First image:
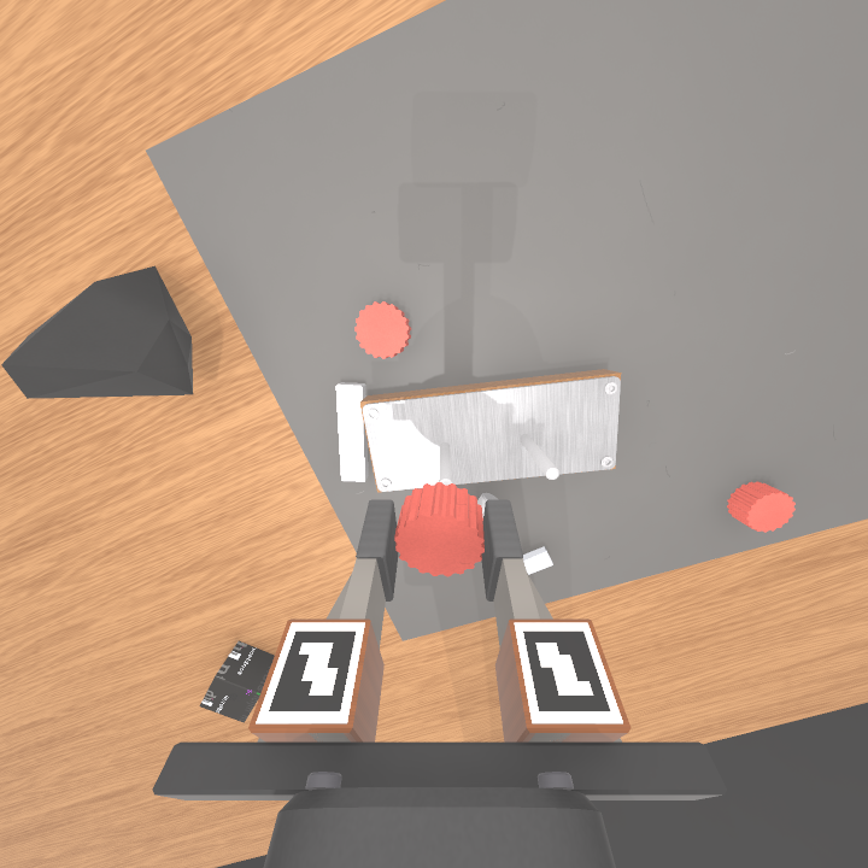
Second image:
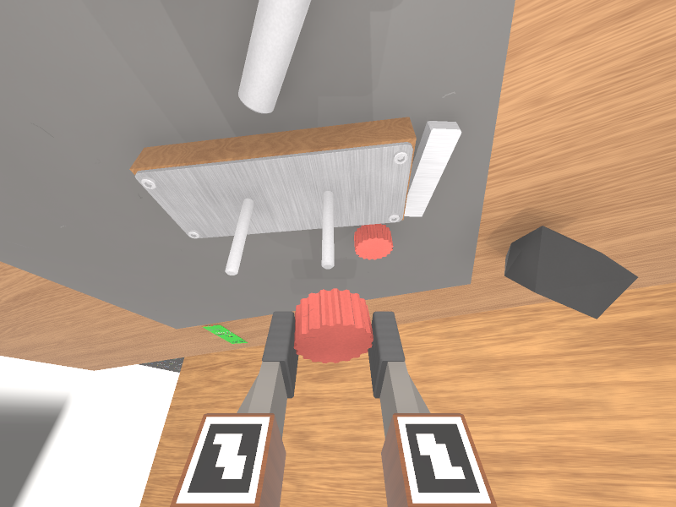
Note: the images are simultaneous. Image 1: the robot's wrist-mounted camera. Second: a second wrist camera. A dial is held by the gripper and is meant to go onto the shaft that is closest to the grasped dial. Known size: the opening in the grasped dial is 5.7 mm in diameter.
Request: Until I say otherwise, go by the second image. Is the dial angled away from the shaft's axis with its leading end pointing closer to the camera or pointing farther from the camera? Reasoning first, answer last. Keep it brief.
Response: Leading end at (331,311)
10 mm back along its center line: (333,335)
If it were straight, that would be at (331,337)
The difference has a component of 1.8 px closer to the camera
At about 0.85 px/mm, that's 1.8 / 0.85 = 2.1 mm
Its rear end leans asin(2.1 / 10) = 12° that way, so its leading end points farther from the camera
So: Farther
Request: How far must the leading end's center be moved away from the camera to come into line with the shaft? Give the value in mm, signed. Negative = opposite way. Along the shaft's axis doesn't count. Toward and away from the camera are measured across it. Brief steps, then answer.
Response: The second image: leading end at (331,311), shaft at (327,267)
The first image: leading end at (442,514), shaft at (445,485)
Let g be the gap along the axis, d the offset away from the second image's camera, and s the offset to the right in the second image
s ≈ 1.5 mm
In the second image it looks 17.1 mm out along the axis: 0.85 g + 0.52 d = 17.1
In the first image it looks 9.6 mm out along the axis: 0.46 g - 0.89 d - 0.03 s = 9.6
Solving: g = 20.3 mm, d = -0.3 mm
So: 0.3
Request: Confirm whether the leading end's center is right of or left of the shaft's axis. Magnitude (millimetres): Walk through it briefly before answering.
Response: Leading end at (331,311), shaft at (327,267)
Gap along the axis ≈ 20.2 mm
Pushed straight on, it lands at (331,266)
Its miss has a component of 3.4 px right
Scale that way ≈ 2.33 px/mm
Offset = 3.4 / 2.33 = 1.5 mm
So: 1.5 mm right
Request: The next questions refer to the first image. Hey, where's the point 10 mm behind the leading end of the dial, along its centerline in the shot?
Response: (439,537)
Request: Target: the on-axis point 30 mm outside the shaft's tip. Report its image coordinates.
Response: (446,530)
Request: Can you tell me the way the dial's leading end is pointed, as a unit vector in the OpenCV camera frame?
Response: [0.07, -0.49, 0.87]
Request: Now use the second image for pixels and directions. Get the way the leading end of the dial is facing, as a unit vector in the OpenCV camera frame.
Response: [-0.07, -0.68, 0.73]
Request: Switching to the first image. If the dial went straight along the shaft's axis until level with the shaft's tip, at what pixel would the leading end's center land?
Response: (442,486)
